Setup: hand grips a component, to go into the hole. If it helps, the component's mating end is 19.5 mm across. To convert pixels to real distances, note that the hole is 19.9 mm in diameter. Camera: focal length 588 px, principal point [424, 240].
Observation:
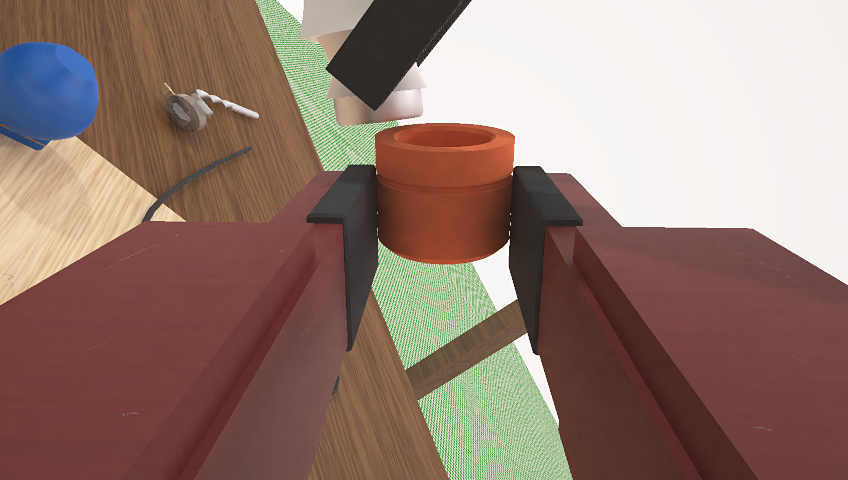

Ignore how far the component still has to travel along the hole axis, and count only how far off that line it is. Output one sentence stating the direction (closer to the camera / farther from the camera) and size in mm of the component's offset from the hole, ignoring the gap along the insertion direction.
The component is 8.4 mm farther from the camera.
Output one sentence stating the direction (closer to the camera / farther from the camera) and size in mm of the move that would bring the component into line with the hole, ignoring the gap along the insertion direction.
Move it 8.4 mm closer to the camera.
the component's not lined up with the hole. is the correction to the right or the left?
to the right
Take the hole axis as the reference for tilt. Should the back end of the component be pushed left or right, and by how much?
Right, 6°
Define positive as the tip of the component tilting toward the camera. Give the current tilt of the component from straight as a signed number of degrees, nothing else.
8
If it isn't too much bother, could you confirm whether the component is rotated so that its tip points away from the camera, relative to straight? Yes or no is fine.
No
